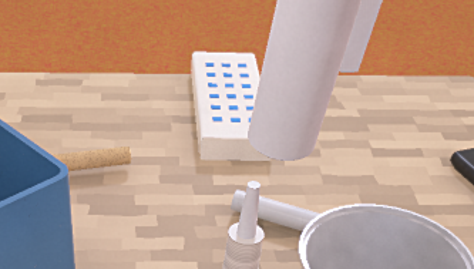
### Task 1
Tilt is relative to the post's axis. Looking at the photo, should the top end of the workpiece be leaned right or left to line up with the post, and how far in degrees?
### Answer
Left, 4°
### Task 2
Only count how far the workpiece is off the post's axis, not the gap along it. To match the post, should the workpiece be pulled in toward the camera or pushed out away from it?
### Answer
Pushed out
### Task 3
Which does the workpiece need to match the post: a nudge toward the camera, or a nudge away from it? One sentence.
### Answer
It needs a nudge away from the camera.
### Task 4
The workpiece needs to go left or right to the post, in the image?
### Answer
Left
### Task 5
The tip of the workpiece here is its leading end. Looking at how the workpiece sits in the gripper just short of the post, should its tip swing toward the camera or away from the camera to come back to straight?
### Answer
Its tip should swing 5° toward the camera.
